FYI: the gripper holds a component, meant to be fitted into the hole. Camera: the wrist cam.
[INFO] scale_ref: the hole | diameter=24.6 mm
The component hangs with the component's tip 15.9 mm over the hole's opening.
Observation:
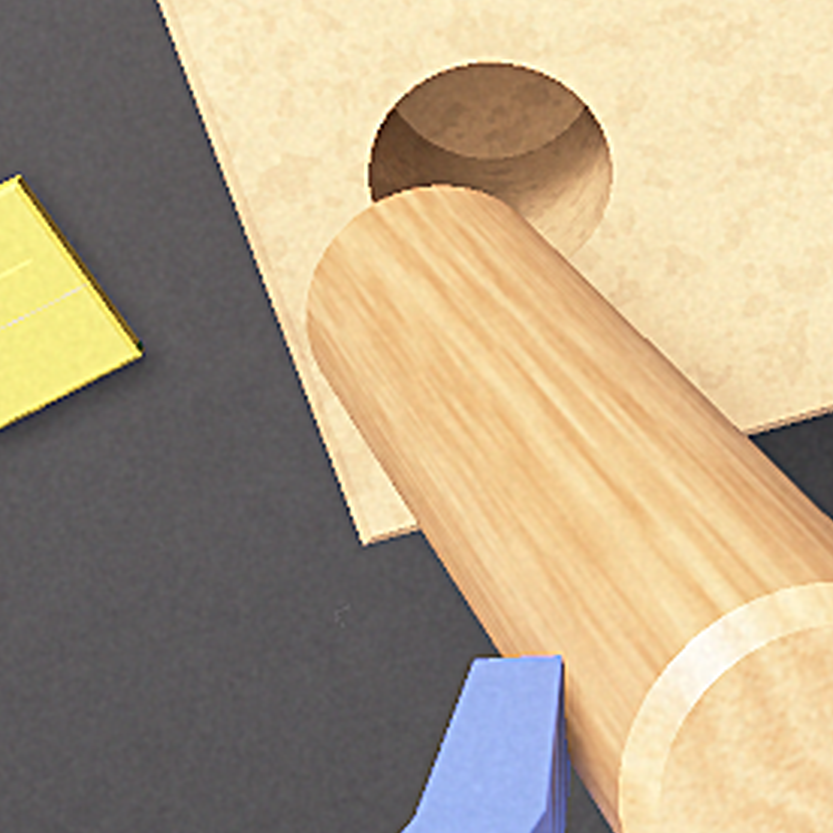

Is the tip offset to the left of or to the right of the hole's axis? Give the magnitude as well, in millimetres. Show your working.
Tip at [428, 300], hole at [491, 175]
Gap along the axis ≈ 15.9 mm
Pushed straight in, it lands at [431, 237]
Its miss has a component of 59.1 px left
Scale that way ≈ 9.94 px/mm
Offset = 59.1 / 9.94 = 5.9 mm
Answer: 5.9 mm left
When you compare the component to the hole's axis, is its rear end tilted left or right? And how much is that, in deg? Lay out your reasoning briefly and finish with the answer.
Tip at [428, 300]
50 mm back along its center line: [575, 481]
If it were straight, that would be at [418, 557]
The difference has a component of 156.5 px right
At about 12.69 px/mm, that's 156.5 / 12.69 = 12.3 mm
Its rear end leans asin(12.3 / 50) = 14° that way, so its tip points left
Answer: 14 degrees right
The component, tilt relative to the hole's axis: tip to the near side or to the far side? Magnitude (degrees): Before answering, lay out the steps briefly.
Tip at [428, 300]
50 mm back along its center line: [575, 481]
If it were straight, that would be at [418, 557]
The difference has a component of 62.1 px to the near side
At about 10.95 px/mm, that's 62.1 / 10.95 = 5.7 mm
Its rear end leans asin(5.7 / 50) = 7° that way, so its tip points to the far side
Answer: 7 degrees to the far side
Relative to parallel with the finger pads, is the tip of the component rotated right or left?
Left
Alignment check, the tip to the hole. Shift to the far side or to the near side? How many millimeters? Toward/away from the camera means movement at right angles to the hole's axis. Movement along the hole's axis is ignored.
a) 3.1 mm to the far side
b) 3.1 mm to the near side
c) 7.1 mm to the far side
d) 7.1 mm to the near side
d
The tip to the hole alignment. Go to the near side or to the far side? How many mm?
7.1 mm to the near side
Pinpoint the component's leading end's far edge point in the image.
[430, 398]
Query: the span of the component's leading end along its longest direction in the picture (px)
213
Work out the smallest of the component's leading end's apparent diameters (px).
192
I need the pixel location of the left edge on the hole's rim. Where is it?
[368, 173]
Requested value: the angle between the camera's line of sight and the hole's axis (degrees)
22
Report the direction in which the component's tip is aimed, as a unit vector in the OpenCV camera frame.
[-0.44, -0.26, 0.86]
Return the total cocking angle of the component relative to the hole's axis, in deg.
16
